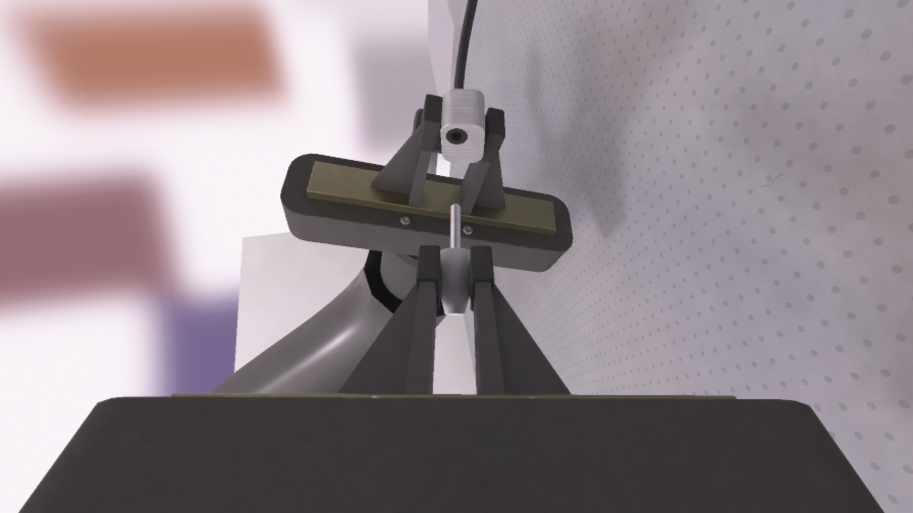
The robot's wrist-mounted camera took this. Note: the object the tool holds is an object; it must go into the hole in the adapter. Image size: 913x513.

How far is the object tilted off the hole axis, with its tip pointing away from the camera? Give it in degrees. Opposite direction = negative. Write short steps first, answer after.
If it were straight, the object would be seen about 56° from end-on
It's seen about 70° from end-on
Its back end leans 70 - 56 = 14° farther from the camera, so its tip points closer to the camera
Answer: -14

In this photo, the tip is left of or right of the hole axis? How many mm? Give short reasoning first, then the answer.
Tip at [455, 205], hole at [456, 136]
Gap along the axis ≈ 28.5 mm
Pushed straight in, it lands at [457, 148]
Its miss has a component of 0.9 px right
Scale that way ≈ 2.45 px/mm
Offset = 0.9 / 2.45 = 0.4 mm
Answer: Right, 0.4 mm

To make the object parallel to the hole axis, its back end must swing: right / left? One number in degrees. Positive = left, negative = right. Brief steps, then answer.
Tip at [455, 205]
30 mm back along its center line: [455, 282]
If it were straight, that would be at [453, 277]
The difference has a component of 2.0 px right
At about 2.81 px/mm, that's 2.0 / 2.81 = 0.7 mm
Its back end leans asin(0.7 / 30) = 1° that way, so its tip points left
Answer: 1

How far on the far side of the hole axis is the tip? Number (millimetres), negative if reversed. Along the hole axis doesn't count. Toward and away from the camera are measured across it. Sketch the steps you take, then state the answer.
Tip at [455, 205], hole at [456, 136]
Gap along the axis ≈ 28.5 mm
Pushed straight in, it lands at [457, 148]
Its miss has a component of 11.6 px farther from the camera
Scale that way ≈ 1.75 px/mm
Offset = 11.6 / 1.75 = 6.6 mm
Answer: 6.6

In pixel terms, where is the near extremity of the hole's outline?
[456, 132]

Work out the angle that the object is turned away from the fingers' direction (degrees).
34°

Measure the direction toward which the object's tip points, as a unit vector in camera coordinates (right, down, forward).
[0.00, -0.98, 0.22]

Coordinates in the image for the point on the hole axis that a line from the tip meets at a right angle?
[454, 195]
